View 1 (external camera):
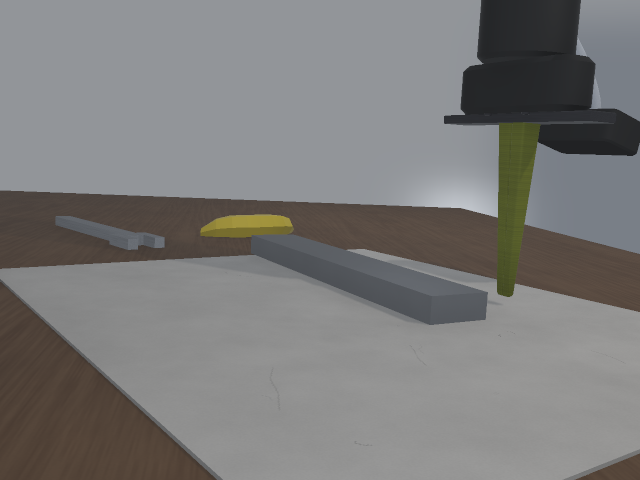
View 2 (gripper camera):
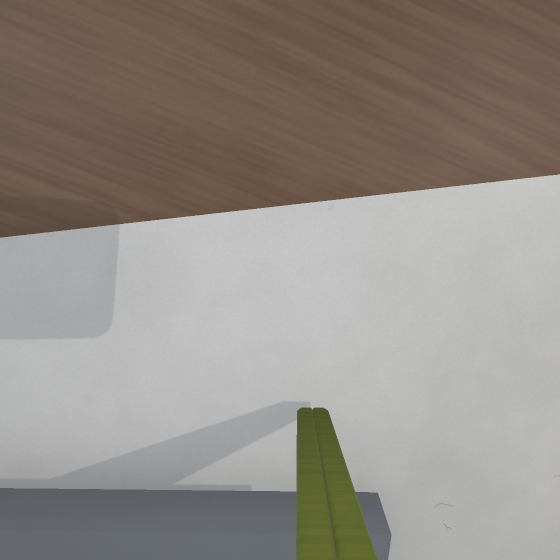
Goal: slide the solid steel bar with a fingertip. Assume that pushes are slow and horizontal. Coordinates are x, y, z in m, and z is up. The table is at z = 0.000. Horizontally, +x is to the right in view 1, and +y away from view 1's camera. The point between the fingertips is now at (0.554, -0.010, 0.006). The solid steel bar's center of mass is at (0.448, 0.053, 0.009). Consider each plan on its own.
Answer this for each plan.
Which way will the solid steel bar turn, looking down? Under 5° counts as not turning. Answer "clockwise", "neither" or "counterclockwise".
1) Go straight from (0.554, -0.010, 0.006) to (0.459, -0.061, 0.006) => clockwise
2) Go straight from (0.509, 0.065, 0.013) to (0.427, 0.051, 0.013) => neither
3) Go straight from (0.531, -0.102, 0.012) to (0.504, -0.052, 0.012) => neither
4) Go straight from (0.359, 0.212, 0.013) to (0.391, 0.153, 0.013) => neither
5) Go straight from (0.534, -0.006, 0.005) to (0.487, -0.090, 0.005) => clockwise
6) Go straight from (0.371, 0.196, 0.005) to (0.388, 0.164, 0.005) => neither
